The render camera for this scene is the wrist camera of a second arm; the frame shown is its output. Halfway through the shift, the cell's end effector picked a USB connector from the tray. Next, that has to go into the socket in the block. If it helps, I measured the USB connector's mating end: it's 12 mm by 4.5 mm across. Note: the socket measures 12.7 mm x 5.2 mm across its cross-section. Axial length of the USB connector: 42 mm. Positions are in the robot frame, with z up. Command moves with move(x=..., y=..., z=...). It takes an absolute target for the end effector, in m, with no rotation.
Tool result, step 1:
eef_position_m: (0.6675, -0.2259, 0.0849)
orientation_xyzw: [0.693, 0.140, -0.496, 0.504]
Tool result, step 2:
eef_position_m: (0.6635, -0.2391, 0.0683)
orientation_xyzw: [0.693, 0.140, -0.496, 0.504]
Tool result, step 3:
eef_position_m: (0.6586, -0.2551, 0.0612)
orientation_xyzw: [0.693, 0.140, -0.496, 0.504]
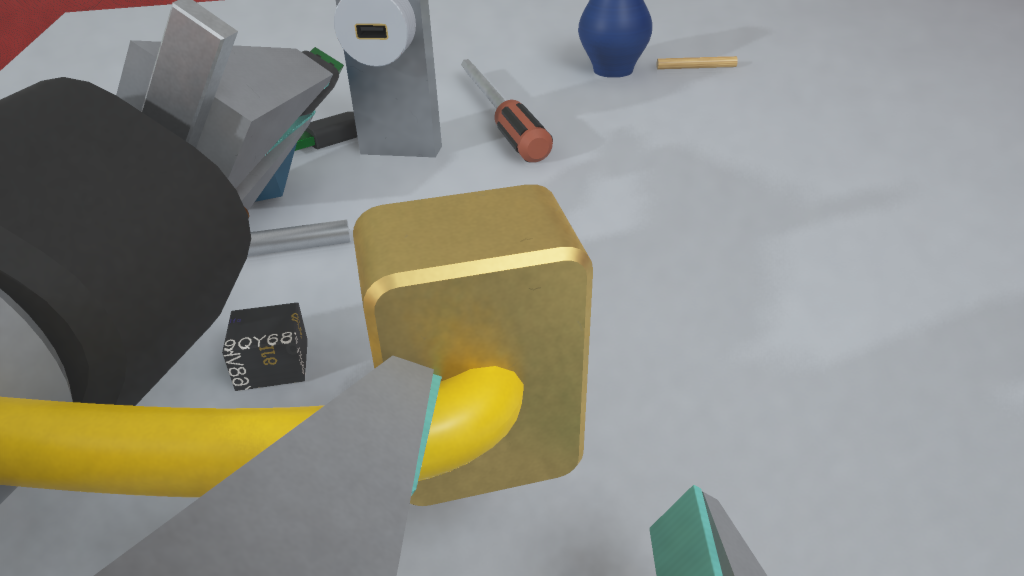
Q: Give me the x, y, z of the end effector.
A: (0.6586, -0.2551, 0.0612)
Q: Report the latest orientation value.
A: [0.693, 0.140, -0.496, 0.504]
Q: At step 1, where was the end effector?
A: (0.6675, -0.2259, 0.0849)
